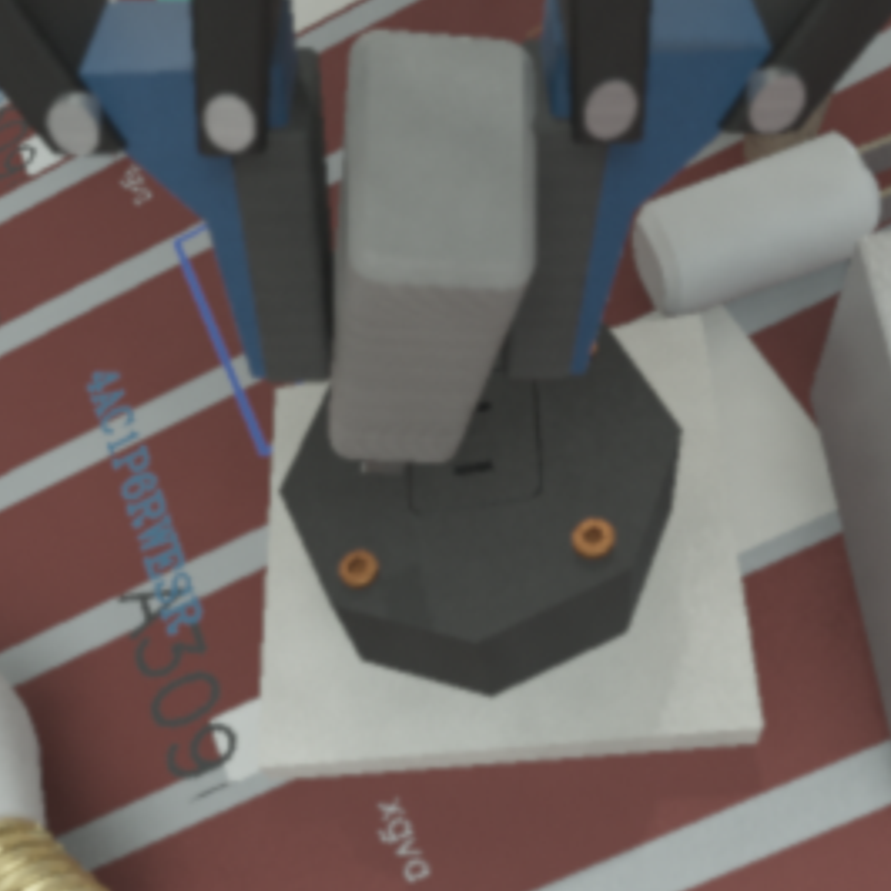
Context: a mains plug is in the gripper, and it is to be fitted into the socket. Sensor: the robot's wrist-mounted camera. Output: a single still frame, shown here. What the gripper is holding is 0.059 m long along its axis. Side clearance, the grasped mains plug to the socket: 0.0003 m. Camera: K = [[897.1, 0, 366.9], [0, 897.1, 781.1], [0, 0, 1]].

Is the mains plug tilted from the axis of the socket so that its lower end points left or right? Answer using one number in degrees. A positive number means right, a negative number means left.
-15
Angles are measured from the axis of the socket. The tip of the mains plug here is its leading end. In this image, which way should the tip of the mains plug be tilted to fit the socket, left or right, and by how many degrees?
Right, 15 degrees
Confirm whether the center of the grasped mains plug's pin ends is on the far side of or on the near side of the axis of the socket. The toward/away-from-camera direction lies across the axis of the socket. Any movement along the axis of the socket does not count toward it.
near side
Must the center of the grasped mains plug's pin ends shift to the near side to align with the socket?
no
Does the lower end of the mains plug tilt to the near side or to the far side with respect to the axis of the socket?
far side
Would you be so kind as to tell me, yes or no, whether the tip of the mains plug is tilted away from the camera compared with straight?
Yes
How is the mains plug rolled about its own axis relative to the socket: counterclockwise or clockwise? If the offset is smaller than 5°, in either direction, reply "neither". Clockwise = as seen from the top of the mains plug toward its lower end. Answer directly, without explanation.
neither
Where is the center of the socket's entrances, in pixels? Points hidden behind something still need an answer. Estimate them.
[472, 438]
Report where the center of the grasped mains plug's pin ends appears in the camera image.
[382, 430]
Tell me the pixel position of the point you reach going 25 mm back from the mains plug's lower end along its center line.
[401, 345]
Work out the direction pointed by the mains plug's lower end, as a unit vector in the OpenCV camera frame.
[-0.08, 0.06, 0.99]
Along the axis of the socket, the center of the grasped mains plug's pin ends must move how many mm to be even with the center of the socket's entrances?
15.6 mm
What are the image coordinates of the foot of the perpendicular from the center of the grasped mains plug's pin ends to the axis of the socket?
[459, 372]
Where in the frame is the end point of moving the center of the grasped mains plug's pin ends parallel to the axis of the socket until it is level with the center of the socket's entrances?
[402, 490]
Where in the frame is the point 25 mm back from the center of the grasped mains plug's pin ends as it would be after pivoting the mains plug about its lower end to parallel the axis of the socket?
[340, 304]
